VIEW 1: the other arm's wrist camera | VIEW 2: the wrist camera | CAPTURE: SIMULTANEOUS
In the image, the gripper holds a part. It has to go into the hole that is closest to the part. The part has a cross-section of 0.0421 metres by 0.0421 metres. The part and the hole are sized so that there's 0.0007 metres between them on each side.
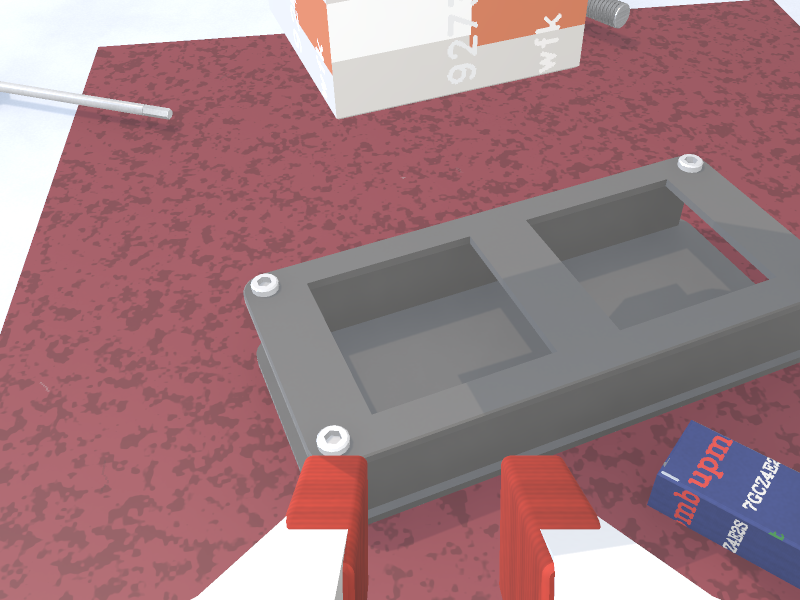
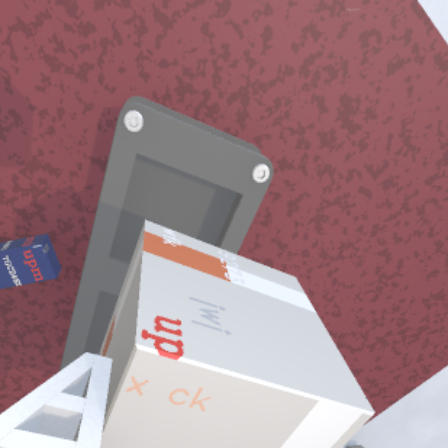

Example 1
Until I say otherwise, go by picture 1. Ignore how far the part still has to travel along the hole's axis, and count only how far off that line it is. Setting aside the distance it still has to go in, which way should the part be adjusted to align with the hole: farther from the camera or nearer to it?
Nearer
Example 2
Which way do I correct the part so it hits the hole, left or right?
right
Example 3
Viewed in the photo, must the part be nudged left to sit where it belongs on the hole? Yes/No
No
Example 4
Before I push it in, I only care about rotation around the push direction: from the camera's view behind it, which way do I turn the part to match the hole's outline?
Counterclockwise
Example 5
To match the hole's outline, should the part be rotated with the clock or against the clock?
against
